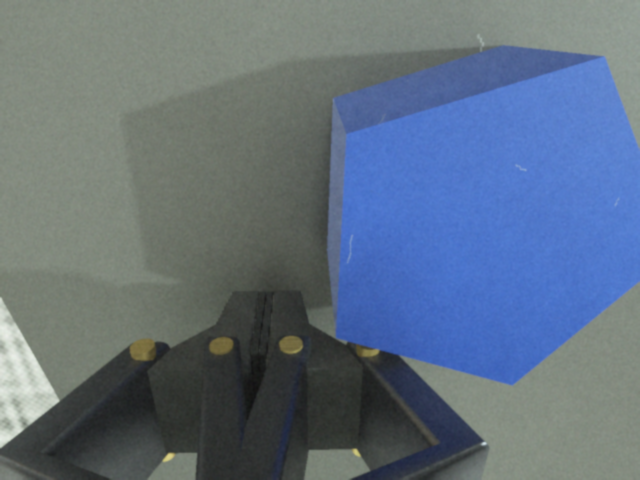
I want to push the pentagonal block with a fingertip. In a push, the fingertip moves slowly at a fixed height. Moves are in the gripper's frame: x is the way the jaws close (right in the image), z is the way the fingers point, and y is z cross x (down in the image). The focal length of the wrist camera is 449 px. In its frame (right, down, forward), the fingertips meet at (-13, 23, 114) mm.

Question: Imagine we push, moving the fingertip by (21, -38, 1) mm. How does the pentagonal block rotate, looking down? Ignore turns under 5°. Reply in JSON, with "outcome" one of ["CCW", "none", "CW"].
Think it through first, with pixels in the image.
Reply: The push goes from (268, 328) to (357, 187).
In the image, it goes mostly up.
The center of mass is at (460, 209). Projected to the push's height, it's at (445, 191).
The push's line passes left of the center of mass.
Pushing up, left of the center of mass, turns it clockwise.
Answer: {"outcome": "CW"}
